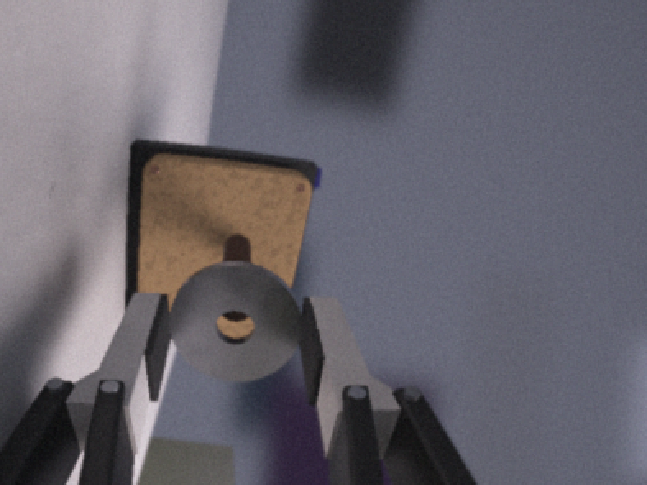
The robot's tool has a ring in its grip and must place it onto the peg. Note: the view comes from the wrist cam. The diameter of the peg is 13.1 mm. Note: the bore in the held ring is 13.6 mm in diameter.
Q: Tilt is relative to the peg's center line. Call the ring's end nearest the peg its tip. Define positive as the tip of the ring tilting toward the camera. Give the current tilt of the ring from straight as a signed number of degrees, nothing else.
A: -4

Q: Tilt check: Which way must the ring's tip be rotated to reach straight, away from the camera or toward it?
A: The tip must be rotated 4° toward the camera.

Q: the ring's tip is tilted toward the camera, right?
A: no

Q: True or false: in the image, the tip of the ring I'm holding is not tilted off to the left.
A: True

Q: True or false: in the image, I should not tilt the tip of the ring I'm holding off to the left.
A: False
